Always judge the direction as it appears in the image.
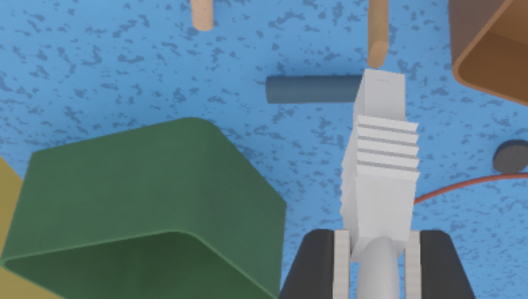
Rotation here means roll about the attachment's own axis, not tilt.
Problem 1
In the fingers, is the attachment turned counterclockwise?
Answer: No
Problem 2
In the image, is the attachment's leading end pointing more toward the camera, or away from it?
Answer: Away
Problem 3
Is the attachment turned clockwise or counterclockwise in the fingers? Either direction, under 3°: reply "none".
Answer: Clockwise
